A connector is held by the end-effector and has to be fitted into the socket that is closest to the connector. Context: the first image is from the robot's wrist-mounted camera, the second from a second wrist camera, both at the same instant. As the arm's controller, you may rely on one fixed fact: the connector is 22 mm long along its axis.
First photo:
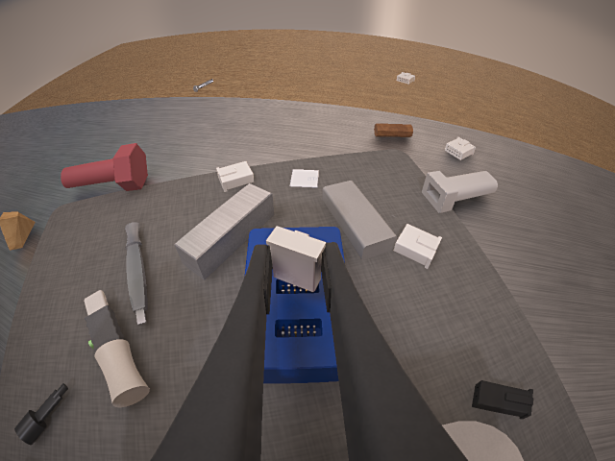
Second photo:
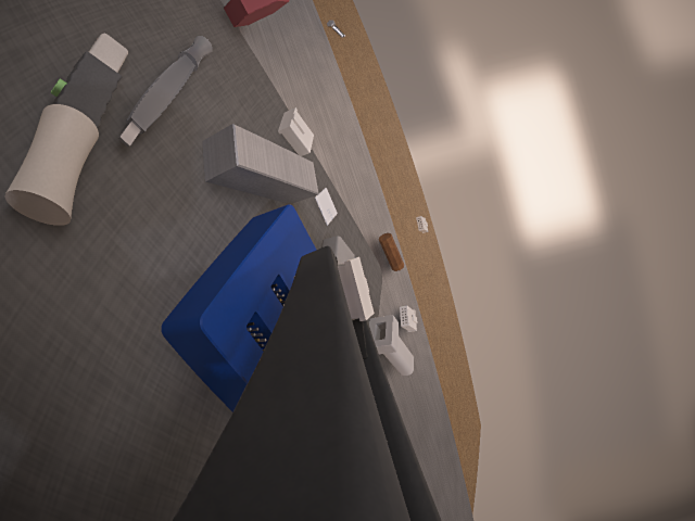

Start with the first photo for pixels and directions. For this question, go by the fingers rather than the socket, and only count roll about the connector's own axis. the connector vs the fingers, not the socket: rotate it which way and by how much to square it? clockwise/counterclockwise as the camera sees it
counterclockwise, 27°
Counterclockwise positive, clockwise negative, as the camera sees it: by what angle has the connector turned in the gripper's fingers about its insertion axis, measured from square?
-27°
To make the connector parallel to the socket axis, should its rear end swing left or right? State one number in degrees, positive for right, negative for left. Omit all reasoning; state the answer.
0
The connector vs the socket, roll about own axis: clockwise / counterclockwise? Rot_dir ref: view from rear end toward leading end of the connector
clockwise
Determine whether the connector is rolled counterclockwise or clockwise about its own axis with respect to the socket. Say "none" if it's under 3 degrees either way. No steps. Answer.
clockwise
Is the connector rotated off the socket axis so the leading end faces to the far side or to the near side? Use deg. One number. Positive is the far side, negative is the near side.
0
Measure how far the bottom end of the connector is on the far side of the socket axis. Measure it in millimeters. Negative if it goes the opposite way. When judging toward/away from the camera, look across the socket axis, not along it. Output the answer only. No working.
-2
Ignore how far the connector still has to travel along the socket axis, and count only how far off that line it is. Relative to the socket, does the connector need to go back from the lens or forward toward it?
Back from the lens, 2 mm.
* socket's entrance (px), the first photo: [297, 285]
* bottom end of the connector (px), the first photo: [297, 277]
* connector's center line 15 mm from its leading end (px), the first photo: [296, 254]
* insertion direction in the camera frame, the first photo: [0.00, 0.70, 0.72]
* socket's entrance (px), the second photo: [287, 299]
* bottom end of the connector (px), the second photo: [305, 299]
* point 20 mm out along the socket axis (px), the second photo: [335, 289]
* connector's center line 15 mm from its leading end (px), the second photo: [343, 291]
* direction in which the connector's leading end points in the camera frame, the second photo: [-0.89, 0.21, 0.41]
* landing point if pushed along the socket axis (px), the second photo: [285, 303]
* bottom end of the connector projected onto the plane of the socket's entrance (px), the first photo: [297, 289]
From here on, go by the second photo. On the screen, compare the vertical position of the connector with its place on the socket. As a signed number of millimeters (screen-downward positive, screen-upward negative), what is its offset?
+1 mm
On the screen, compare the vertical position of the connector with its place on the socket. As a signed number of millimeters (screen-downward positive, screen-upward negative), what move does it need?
-1 mm
